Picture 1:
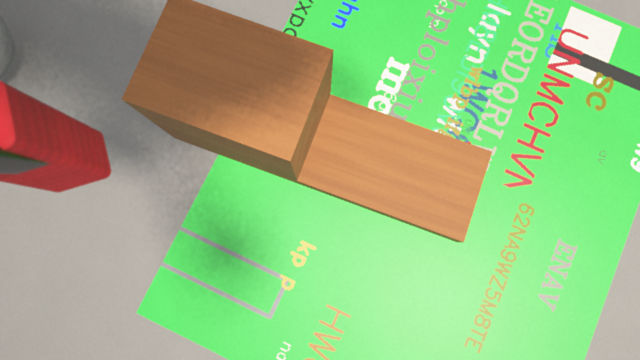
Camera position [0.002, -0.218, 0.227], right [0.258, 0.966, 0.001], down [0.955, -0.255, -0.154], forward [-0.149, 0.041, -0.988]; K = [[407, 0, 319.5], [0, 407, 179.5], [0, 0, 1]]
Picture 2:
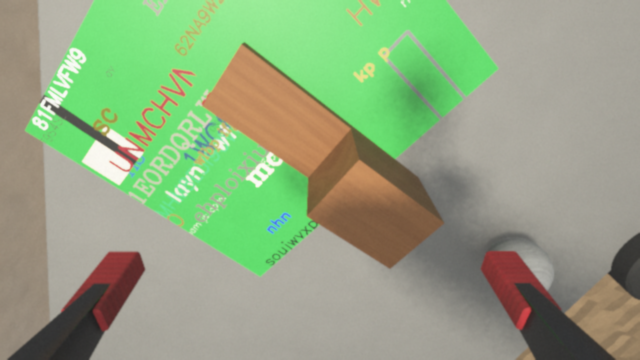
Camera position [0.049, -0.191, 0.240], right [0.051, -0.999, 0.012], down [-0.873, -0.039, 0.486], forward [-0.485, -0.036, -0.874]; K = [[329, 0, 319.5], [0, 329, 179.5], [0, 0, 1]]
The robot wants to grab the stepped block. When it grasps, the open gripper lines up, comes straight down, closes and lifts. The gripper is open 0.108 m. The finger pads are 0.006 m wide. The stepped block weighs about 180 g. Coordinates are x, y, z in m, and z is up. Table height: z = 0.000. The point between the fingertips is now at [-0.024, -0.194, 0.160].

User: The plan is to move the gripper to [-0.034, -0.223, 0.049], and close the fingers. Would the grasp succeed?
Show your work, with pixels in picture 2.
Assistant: Open fingertips: [274, 150] and [444, 151]
Their height above the table: 0.049 m
Way in: clear.
The fingers overlap it by 0.015 m from their tips.
They meet a corner or a slope.
That's too steep for friction to hold.
Answer: No.
